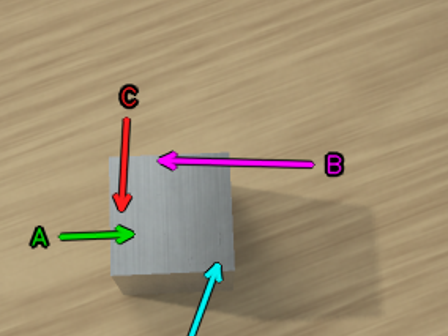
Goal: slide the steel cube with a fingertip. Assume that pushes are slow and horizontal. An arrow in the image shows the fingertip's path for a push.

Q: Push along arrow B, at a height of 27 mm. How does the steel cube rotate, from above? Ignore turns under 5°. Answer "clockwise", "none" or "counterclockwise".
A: counterclockwise
